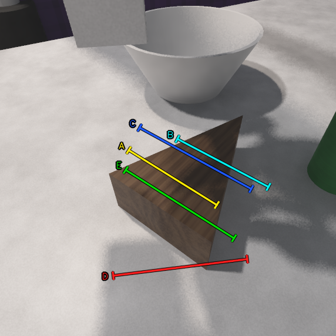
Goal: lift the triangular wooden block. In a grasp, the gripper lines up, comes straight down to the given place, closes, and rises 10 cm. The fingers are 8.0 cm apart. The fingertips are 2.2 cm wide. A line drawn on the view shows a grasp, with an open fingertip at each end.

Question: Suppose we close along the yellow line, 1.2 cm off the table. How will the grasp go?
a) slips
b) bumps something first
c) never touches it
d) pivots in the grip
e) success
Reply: b
